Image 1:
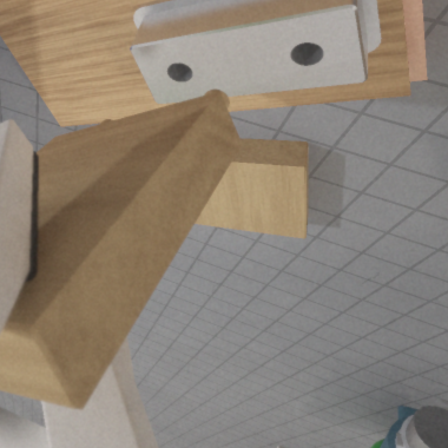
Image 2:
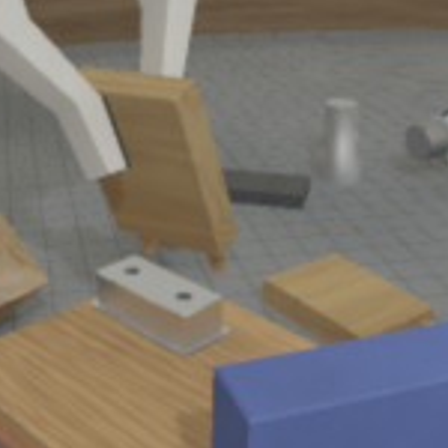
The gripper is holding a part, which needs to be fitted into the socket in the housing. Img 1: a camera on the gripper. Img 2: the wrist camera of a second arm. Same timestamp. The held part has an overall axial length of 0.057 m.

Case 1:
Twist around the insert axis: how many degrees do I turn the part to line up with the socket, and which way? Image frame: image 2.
11°, clockwise

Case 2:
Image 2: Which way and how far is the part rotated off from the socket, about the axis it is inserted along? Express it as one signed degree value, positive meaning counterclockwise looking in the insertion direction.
+11°

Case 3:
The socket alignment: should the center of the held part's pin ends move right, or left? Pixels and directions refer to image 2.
left

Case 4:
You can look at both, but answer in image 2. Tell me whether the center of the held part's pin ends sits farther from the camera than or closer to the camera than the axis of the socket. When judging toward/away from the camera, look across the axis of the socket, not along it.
closer

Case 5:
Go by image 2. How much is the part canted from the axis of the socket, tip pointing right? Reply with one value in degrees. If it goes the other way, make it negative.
13

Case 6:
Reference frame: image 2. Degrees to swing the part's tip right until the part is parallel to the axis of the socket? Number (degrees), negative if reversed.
-13

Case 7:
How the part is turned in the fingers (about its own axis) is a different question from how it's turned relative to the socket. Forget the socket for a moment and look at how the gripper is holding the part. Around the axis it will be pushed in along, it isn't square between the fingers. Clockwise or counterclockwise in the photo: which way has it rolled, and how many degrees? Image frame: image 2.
counterclockwise, 12 degrees

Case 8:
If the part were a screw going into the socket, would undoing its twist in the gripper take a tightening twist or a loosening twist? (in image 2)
It would take a tightening twist of 12 degrees.

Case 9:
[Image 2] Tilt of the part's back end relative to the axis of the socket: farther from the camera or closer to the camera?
closer
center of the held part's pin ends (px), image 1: [160, 114]
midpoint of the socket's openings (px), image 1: [238, 64]
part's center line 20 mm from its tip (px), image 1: [109, 169]
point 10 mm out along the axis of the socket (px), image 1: [230, 102]
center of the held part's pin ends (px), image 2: [184, 259]
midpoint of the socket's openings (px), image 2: [157, 283]
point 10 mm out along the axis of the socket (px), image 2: [156, 251]
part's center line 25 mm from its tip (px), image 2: [161, 187]
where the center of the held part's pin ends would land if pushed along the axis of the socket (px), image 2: [185, 298]
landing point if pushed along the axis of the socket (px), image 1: [174, 71]

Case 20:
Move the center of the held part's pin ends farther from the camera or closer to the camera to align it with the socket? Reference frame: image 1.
closer

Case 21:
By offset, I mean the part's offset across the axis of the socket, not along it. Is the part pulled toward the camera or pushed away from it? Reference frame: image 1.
pushed
